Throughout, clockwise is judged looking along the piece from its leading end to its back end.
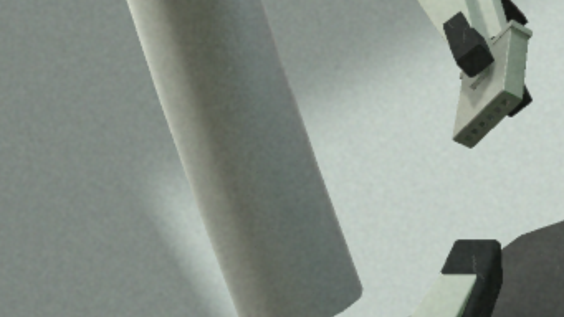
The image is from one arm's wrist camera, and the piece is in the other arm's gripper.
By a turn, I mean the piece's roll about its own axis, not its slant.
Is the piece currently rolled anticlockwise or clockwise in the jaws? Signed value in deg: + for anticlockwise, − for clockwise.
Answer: 20

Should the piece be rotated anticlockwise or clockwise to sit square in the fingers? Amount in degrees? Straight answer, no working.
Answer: 20 degrees clockwise
